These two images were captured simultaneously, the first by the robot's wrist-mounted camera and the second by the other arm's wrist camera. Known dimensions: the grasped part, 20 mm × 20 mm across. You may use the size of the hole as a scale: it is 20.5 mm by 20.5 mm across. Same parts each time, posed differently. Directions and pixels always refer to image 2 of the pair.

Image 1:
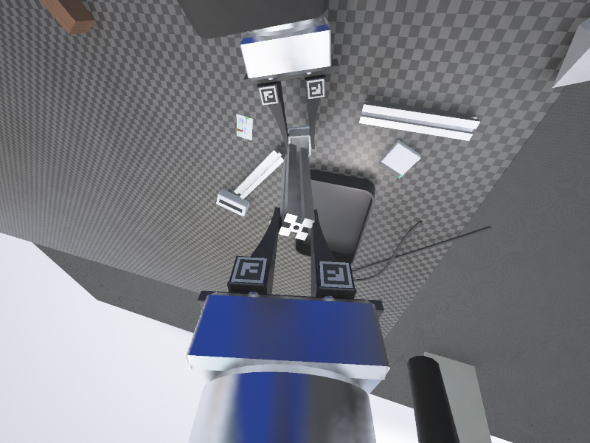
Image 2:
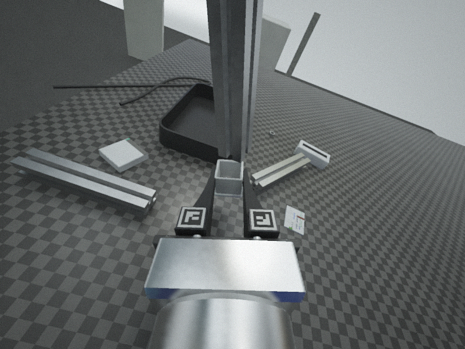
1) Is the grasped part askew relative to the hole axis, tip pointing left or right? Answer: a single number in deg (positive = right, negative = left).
2

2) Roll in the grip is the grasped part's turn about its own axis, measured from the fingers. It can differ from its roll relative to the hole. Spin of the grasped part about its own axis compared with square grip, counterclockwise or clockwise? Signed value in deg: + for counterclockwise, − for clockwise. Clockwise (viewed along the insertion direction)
-17

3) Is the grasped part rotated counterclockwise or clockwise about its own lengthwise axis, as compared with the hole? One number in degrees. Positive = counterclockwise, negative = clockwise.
-24

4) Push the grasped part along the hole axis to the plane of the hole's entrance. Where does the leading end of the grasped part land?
(234, 169)

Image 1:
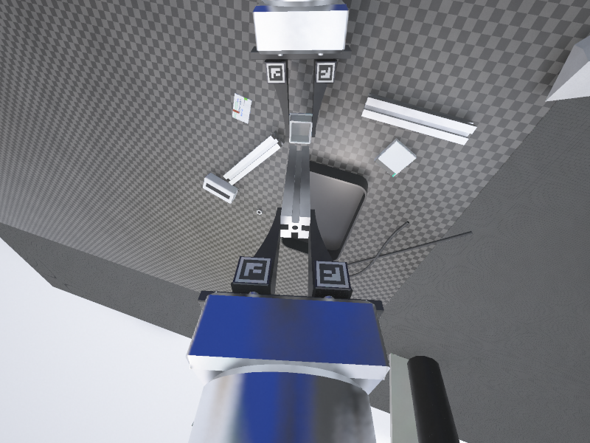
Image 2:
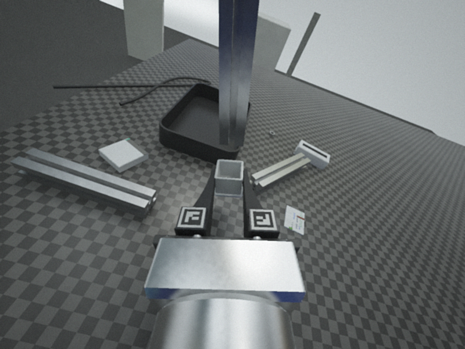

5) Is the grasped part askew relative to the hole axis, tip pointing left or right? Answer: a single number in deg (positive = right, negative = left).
-1

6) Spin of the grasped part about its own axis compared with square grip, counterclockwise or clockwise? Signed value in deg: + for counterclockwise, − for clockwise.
0

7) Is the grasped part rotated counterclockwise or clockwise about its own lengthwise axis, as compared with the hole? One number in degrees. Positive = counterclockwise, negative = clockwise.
0

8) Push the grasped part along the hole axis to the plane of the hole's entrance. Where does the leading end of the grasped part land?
(231, 158)

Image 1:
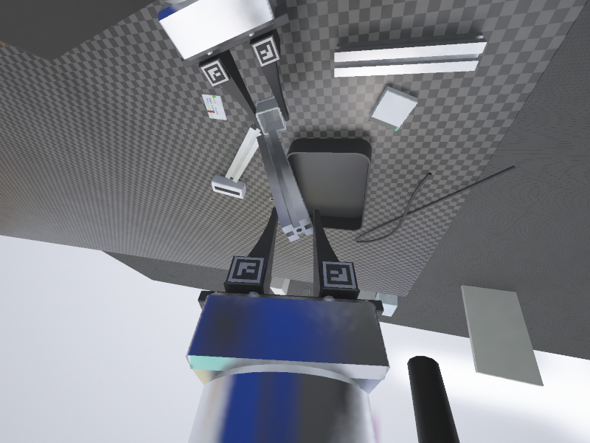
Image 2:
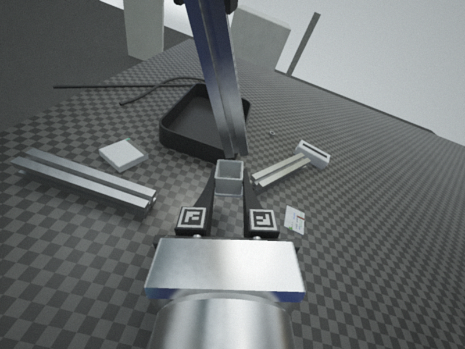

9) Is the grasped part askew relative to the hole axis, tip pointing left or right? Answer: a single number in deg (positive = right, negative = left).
13

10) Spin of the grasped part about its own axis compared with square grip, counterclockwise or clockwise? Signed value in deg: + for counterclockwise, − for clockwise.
20

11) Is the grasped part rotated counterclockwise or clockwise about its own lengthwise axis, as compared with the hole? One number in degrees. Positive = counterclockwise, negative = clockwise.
2

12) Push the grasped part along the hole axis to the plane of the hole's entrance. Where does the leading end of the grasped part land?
(236, 160)

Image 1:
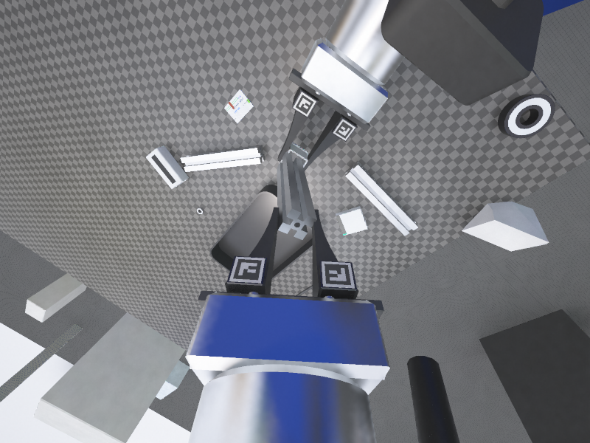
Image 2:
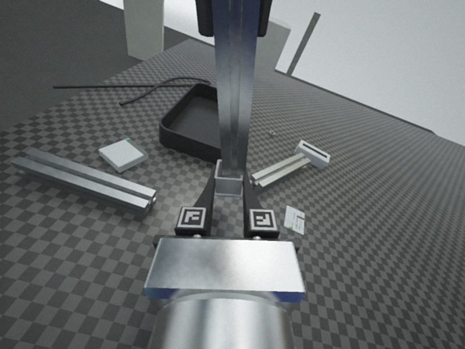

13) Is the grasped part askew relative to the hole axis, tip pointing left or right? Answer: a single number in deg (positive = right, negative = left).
2

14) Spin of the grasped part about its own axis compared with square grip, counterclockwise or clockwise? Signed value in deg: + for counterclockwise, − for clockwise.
-27

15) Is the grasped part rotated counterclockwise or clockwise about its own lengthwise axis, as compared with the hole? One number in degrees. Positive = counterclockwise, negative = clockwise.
4

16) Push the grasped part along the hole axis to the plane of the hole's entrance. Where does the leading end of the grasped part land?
(233, 167)

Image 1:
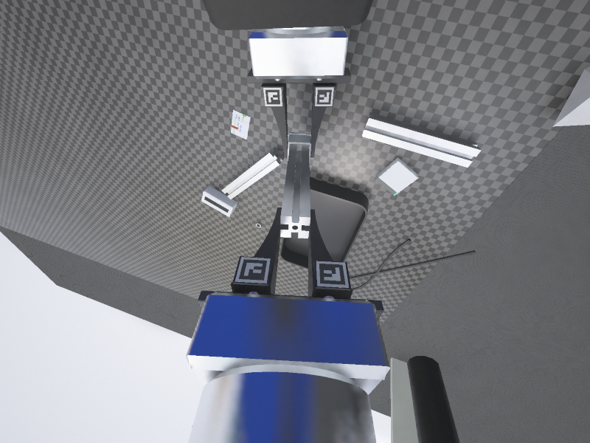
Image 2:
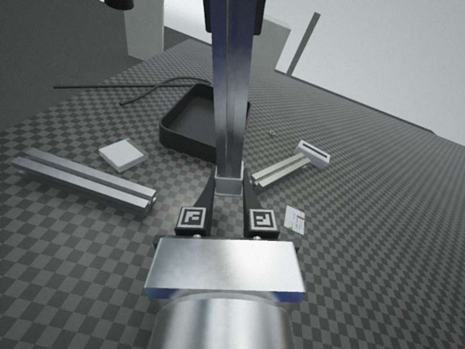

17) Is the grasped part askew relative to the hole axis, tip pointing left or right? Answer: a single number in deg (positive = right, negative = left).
0

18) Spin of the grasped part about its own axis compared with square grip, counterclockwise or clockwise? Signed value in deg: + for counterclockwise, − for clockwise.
0

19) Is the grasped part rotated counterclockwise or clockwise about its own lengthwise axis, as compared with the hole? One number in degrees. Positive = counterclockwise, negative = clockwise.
0

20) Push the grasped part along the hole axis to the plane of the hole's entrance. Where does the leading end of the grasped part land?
(229, 169)
